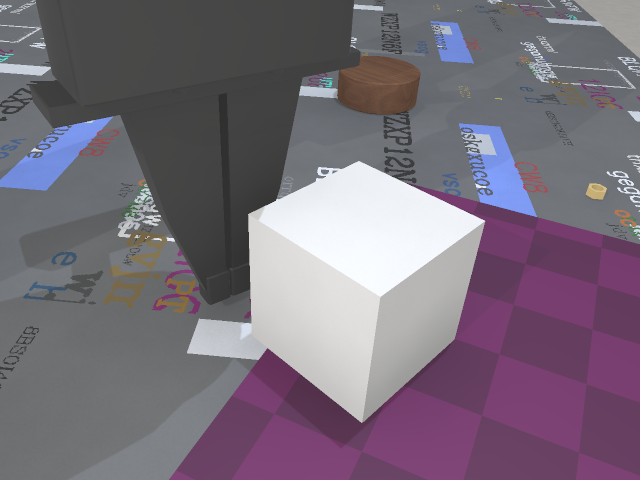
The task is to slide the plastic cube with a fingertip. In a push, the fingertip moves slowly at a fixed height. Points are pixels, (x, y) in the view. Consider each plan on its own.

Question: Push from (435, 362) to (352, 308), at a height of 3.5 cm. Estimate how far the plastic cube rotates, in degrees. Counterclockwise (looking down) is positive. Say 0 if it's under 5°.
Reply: -18

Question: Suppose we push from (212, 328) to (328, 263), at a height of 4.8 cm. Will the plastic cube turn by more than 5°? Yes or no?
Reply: No

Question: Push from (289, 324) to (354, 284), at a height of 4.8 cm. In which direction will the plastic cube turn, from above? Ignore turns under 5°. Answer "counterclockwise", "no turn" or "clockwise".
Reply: counterclockwise

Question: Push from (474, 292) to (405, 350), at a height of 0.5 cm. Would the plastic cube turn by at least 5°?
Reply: Yes.

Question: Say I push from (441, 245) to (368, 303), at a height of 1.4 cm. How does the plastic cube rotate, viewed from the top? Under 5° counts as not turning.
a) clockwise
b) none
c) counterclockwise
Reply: b
